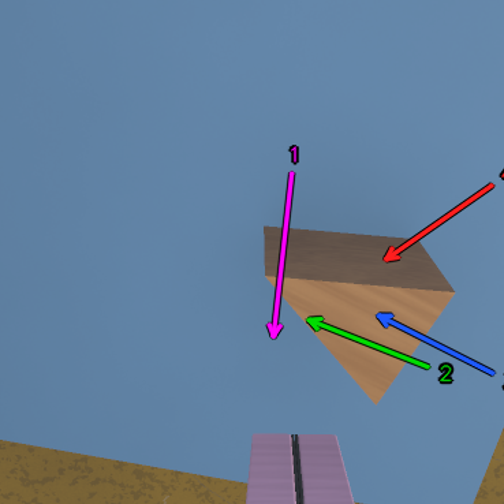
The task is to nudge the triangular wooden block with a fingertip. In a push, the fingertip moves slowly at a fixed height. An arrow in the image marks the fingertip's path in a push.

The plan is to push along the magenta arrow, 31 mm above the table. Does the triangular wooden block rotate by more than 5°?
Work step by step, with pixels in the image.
The push goes from (291, 173) to (273, 336).
In the image, it goes mostly down.
The center of mass is at (354, 294). Projected to the push's height, it's at (360, 312).
The push's line passes left of the center of mass.
Pushing down, left of the center of mass, turns it counterclockwise.
Answer: Yes
